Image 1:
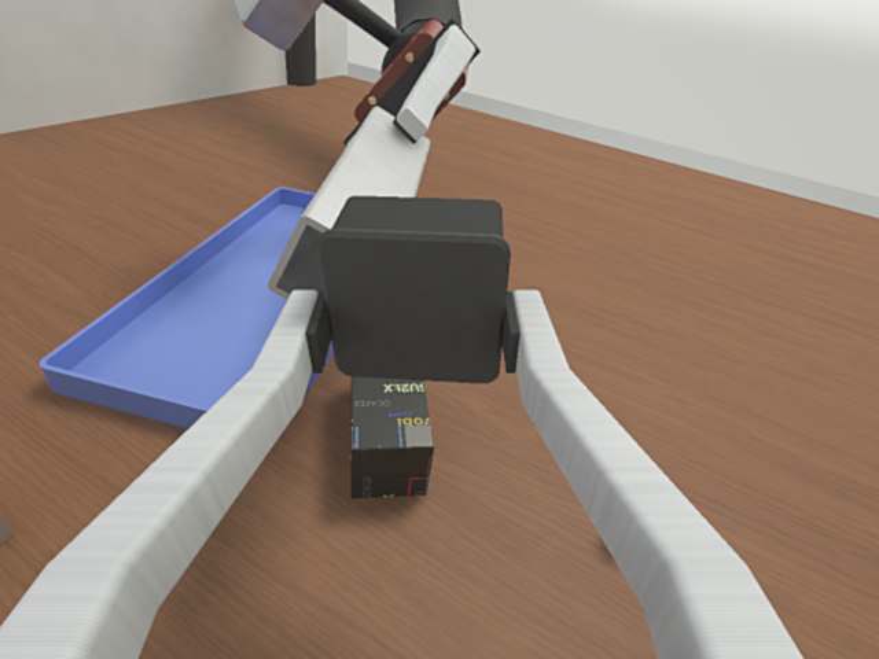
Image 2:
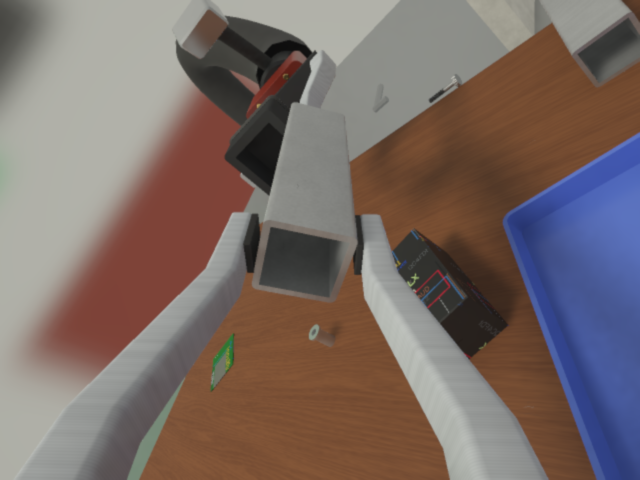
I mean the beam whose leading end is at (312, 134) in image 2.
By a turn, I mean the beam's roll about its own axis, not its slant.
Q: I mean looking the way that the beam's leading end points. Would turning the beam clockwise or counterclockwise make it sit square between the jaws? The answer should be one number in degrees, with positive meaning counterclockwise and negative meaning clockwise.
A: 13
